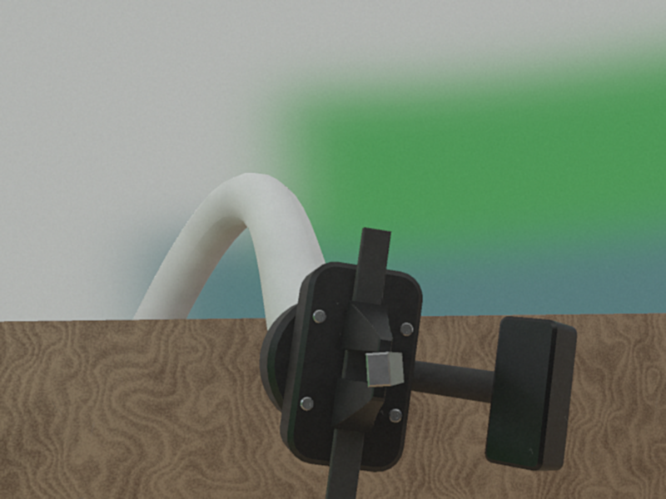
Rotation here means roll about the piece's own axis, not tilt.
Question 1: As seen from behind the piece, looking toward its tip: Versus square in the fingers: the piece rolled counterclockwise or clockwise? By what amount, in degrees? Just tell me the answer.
Clockwise, 11°
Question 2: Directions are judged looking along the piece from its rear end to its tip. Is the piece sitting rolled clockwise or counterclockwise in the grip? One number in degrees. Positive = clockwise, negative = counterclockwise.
11
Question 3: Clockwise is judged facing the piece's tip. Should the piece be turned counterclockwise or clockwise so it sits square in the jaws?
Clockwise
